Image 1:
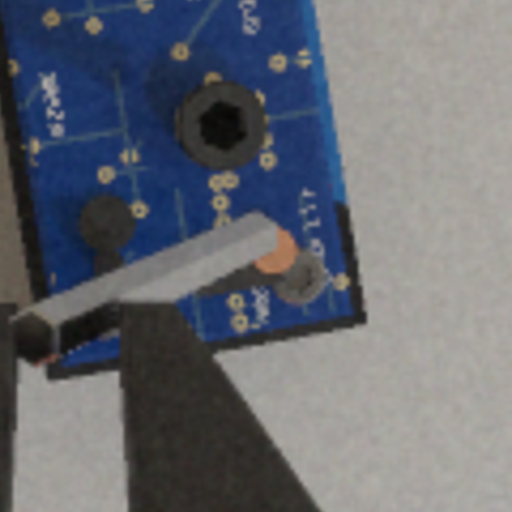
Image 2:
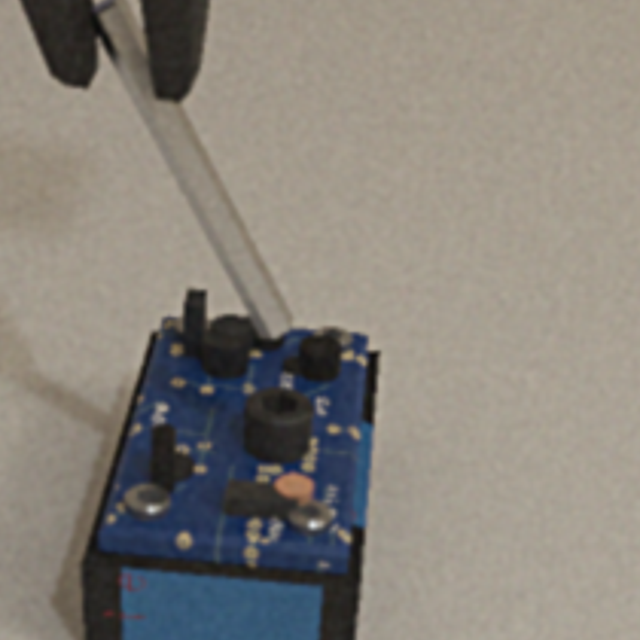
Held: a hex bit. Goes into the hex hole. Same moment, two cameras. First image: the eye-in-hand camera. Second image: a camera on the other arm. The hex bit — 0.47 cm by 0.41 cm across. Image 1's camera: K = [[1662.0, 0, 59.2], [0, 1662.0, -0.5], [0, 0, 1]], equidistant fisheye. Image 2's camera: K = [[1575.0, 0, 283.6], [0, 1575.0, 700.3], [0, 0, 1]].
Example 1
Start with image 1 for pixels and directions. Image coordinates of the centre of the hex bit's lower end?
[257, 235]
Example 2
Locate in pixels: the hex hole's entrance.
[223, 125]
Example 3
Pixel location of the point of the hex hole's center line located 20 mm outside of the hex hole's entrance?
[243, 129]
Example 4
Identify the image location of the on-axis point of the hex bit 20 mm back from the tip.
[167, 276]
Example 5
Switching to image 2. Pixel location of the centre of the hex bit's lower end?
[278, 329]
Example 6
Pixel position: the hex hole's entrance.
[279, 403]
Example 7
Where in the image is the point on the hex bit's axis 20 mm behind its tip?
[202, 188]
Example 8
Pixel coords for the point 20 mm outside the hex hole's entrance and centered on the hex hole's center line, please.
[287, 266]
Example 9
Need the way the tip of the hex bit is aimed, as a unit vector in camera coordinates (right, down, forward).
[0.44, 0.68, 0.58]
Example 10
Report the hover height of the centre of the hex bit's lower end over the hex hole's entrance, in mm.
16.6
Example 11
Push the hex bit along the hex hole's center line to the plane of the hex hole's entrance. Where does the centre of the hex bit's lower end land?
[272, 444]
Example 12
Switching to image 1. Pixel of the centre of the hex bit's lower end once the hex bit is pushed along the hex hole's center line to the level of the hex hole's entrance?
[239, 222]
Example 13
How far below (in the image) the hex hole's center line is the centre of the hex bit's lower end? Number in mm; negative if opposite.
10.0
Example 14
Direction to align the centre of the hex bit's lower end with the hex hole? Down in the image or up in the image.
up
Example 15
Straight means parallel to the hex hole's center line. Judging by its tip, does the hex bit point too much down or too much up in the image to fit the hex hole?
up
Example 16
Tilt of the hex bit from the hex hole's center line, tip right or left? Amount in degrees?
28 deg right
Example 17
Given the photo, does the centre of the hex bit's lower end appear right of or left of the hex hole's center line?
right
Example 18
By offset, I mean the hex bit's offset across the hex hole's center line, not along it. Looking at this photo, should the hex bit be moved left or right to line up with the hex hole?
It should be moved left.
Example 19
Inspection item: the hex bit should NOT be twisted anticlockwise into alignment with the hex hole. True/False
False
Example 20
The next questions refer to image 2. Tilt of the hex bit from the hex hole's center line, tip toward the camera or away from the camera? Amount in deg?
1 deg toward
